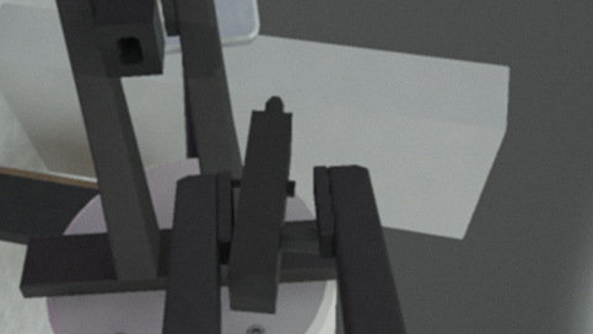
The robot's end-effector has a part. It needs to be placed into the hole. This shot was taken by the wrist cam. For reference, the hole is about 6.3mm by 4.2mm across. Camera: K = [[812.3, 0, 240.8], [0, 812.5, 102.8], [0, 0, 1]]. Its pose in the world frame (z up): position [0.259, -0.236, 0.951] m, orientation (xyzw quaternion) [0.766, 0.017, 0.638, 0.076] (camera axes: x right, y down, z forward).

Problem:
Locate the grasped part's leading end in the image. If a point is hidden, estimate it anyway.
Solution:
(276, 101)
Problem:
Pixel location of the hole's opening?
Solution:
(129, 51)
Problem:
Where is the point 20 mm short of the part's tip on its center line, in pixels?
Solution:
(265, 185)
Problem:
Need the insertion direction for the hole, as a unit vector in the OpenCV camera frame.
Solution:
[-0.02, -0.71, 0.70]
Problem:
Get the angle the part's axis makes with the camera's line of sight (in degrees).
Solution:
46.0°
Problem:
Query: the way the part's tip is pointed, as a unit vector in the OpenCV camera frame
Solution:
[0.12, -0.72, 0.69]
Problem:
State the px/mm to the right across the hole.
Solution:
5.7
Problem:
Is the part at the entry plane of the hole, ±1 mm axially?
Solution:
yes
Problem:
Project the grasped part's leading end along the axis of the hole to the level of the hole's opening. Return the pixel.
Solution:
(275, 99)
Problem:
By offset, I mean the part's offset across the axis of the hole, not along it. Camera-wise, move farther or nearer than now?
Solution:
Nearer
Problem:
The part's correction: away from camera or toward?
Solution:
Toward the camera.
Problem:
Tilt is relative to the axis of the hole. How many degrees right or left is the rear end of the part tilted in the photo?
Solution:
8.2° left.
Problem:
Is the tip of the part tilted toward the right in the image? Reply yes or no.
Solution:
yes
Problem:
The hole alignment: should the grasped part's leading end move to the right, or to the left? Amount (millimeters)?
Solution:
left, 27 mm
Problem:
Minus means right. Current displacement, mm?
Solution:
-27 mm
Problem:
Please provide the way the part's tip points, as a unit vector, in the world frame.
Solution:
[0.75, 0.66, -0.10]
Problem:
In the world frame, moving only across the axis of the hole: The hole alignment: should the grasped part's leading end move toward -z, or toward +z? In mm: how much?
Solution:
-z, 25 mm
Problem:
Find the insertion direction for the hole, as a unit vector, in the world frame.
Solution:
[0.73, 0.64, -0.25]
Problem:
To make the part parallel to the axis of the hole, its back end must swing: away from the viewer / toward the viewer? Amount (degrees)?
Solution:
toward, 0.8°
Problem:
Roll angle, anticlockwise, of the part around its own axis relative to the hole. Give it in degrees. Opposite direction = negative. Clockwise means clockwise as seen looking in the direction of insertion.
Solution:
-2.3
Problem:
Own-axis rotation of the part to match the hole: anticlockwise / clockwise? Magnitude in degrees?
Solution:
anticlockwise, 2.3°
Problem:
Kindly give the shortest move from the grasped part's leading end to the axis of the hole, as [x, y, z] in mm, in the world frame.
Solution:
[-13.5, 5.9, -24.9]
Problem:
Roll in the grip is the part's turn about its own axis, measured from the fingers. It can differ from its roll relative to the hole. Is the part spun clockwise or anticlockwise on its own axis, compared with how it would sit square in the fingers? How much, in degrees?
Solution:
clockwise, 2.3°
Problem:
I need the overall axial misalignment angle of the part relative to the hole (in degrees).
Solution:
8.2°
